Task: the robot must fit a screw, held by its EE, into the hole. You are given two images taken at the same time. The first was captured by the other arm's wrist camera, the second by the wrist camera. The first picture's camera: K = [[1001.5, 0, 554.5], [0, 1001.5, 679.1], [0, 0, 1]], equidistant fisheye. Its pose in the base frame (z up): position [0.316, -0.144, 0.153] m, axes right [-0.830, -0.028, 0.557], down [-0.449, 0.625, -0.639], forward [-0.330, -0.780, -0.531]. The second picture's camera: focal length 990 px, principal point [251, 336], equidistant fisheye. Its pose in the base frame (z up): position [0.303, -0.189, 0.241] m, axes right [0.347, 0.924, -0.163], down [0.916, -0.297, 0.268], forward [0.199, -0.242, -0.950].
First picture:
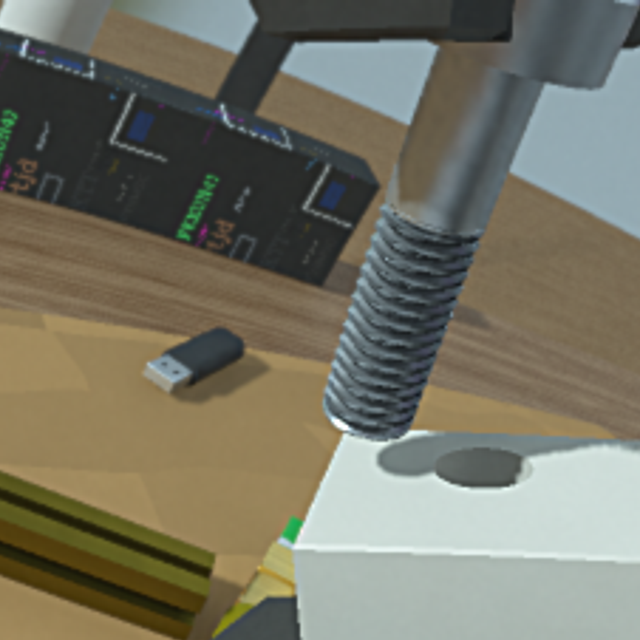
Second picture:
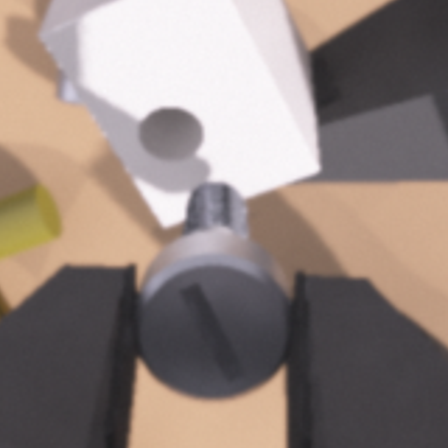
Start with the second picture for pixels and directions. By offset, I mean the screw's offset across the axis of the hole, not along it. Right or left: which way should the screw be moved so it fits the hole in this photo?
left
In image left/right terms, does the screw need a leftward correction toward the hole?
Yes
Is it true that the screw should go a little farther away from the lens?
No
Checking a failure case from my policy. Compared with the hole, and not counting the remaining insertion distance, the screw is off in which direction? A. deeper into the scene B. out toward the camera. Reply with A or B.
A
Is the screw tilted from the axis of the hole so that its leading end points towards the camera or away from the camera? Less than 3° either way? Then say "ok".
Away
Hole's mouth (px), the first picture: [483, 467]
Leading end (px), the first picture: [366, 414]
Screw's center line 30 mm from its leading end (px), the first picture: [487, 75]
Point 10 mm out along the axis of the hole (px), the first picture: [486, 357]
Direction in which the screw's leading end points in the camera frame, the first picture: [-0.37, 0.64, 0.68]
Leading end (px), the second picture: [215, 208]
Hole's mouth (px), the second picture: [171, 134]
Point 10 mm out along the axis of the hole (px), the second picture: [165, 179]
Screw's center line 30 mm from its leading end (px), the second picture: [214, 295]
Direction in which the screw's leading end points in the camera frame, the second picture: [-0.03, -0.41, 0.91]
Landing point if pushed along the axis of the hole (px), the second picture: [217, 184]
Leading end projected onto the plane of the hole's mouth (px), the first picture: [368, 472]
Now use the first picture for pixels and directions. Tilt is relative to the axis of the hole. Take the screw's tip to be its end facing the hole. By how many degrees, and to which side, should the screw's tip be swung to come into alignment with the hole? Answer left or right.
17 degrees, right
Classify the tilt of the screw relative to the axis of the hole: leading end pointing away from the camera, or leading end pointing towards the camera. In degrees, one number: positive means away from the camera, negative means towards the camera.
13
